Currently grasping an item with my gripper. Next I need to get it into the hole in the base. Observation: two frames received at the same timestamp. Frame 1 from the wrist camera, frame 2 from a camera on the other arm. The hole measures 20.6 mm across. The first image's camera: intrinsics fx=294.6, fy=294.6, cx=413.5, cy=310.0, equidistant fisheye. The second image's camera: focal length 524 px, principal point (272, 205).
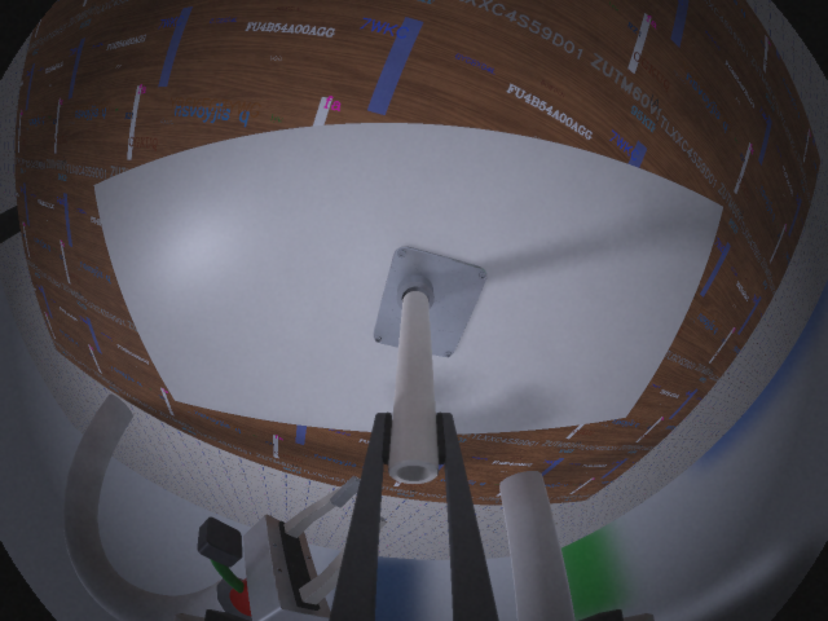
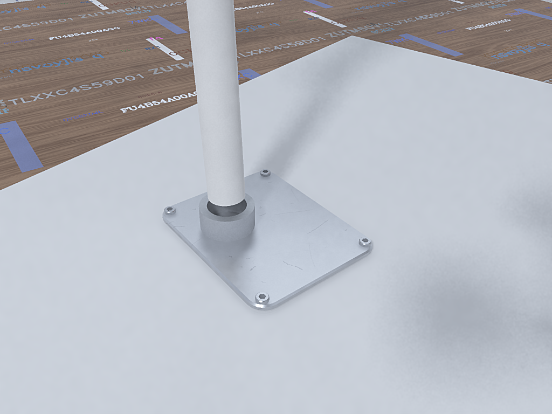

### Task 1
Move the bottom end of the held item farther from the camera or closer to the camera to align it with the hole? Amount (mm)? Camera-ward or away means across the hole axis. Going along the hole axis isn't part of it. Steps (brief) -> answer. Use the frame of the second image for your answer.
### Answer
The second image: tip at (226, 195), hole at (226, 204)
The first image: tip at (415, 302), hole at (415, 298)
Let g be the gap along the axis, d the offset away from the second image's camera, and s the offset to the right in the second image
s ≈ 0.1 mm
In the second image it looks 4.7 mm out along the axis: 0.82 g + 0.57 d = 4.7
In the first image it looks 2.8 mm out along the axis: 0.49 g - 0.57 d + 0.66 s = 2.8
Solving: g = 5.7 mm, d = 0.1 mm
Final answer: 0.1 mm closer
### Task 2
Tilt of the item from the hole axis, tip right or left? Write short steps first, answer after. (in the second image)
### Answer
Tip at (226, 195)
50 mm back along its center line: (218, 103)
If it were straight, that would be at (223, 103)
The difference has a component of 4.2 px left
At about 2.22 px/mm, that's 4.2 / 2.22 = 1.9 mm
Its rear end leans asin(1.9 / 50) = 2° that way, so its tip points right
Final answer: Right
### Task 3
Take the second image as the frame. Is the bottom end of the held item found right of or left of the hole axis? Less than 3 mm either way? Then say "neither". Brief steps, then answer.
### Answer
Tip at (226, 195), hole at (226, 204)
Gap along the axis ≈ 5.7 mm
Pushed straight in, it lands at (227, 204)
Its miss has a component of 0.1 px right
Scale that way ≈ 1.96 px/mm
Offset = 0.1 / 1.96 = 0.1 mm
Final answer: neither
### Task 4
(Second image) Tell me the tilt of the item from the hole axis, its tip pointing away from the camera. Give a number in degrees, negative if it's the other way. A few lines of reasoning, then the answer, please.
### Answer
If it were straight, the item would be seen about 56° from end-on
It's seen about 57° from end-on
Its rear end leans 57 - 56 = 1° farther from the camera, so its tip points closer to the camera
Final answer: -1
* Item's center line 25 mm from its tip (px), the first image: (415, 320)
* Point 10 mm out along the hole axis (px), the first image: (415, 305)
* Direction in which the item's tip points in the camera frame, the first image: [0.01, -0.49, 0.87]
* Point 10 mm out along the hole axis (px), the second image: (226, 188)
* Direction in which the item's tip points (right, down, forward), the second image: [0.02, 0.83, 0.56]
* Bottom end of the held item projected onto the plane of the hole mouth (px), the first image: (415, 298)
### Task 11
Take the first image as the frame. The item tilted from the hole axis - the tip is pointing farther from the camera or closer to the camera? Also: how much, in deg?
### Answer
2° farther
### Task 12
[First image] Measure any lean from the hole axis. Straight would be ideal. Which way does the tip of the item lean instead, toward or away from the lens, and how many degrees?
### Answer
Away from the lens, 2°
